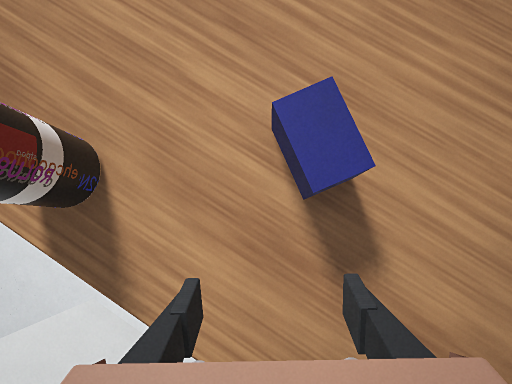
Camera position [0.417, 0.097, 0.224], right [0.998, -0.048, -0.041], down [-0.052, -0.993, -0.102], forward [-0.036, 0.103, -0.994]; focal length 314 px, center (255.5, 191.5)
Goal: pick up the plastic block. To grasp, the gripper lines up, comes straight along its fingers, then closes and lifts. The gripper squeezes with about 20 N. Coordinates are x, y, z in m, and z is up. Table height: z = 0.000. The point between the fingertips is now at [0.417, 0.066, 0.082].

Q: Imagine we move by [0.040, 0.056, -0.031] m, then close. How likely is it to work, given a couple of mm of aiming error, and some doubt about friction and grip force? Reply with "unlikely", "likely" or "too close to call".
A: unlikely

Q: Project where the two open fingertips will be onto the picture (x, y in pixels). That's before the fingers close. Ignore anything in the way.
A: [281, 178] and [394, 174]
